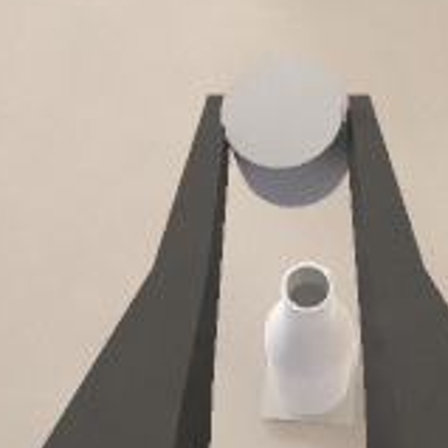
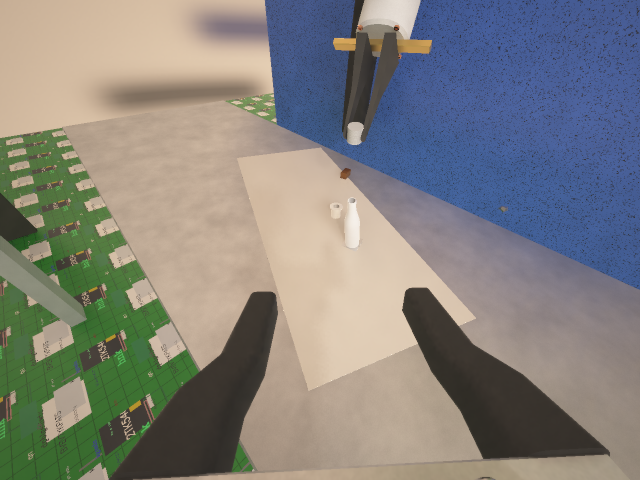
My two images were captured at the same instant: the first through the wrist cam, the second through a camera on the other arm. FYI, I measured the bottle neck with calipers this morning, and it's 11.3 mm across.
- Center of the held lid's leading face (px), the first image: [294, 155]
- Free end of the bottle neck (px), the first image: [307, 287]
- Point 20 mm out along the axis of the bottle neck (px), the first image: [306, 258]
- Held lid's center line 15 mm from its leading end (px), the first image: [281, 111]
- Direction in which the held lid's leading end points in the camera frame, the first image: [0.11, 0.39, 0.92]
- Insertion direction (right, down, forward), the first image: [0.03, 0.41, 0.91]
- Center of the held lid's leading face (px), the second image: [354, 140]
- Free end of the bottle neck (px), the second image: [351, 200]
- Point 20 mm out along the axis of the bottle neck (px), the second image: [351, 189]
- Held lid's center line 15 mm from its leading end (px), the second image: [355, 126]
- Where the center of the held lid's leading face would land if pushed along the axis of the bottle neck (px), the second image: [354, 198]
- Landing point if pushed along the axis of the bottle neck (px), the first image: [302, 310]
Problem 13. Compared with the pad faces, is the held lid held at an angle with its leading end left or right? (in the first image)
Right
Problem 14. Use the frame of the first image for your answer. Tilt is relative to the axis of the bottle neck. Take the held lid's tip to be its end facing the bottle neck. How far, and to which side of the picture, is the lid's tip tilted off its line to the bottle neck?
5° to the right
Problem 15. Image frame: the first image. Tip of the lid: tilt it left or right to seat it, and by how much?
Left by 5°
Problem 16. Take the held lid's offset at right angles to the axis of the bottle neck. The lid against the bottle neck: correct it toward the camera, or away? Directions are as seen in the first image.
away
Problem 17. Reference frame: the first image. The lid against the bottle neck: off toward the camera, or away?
toward the camera
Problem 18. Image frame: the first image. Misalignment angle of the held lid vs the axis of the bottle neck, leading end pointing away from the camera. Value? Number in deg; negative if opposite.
+1
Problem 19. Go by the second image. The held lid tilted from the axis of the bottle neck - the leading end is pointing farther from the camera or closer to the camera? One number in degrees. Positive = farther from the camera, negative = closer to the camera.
+1
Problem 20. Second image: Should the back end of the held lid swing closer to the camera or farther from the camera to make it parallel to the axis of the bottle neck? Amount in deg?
Farther, 1 degree
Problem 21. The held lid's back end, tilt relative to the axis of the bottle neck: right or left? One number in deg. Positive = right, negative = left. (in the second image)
+5
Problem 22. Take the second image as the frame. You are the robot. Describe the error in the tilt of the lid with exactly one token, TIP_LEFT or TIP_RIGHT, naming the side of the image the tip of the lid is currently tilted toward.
TIP_LEFT
